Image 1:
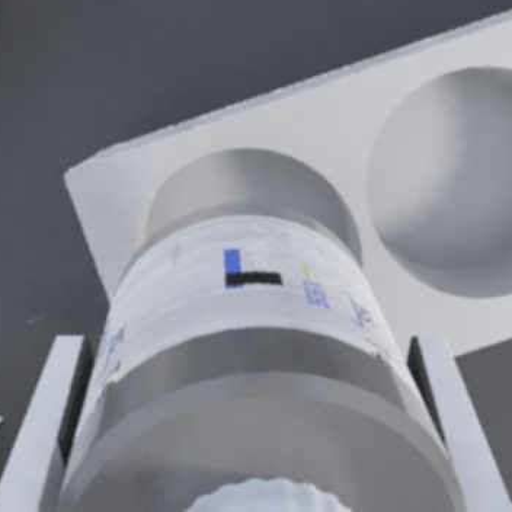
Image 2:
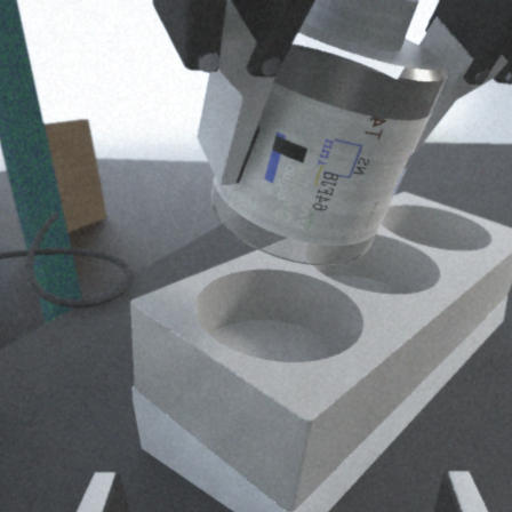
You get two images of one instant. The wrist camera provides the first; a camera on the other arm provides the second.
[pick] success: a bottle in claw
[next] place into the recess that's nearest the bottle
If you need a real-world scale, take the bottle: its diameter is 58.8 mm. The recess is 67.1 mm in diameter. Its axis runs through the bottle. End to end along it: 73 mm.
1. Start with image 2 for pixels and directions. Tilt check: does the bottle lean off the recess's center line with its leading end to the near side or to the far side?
Far side

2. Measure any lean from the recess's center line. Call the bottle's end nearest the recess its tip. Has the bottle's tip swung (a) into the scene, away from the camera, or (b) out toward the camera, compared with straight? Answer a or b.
a

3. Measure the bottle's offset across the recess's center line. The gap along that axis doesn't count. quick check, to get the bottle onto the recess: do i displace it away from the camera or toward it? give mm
away from the camera, 1 mm

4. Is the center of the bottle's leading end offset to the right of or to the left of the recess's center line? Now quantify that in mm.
0 mm
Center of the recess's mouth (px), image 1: (246, 263)
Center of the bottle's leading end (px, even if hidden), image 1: (241, 318)
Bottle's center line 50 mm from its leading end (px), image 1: (257, 499)
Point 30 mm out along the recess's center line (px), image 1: (246, 299)
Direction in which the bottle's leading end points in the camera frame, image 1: [-0.05, -0.26, 0.96]
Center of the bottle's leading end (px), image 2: (291, 218)
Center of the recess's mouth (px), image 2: (280, 309)
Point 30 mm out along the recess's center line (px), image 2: (289, 240)
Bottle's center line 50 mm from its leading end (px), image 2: (338, 73)
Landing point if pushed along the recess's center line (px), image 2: (279, 311)
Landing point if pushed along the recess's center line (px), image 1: (243, 266)
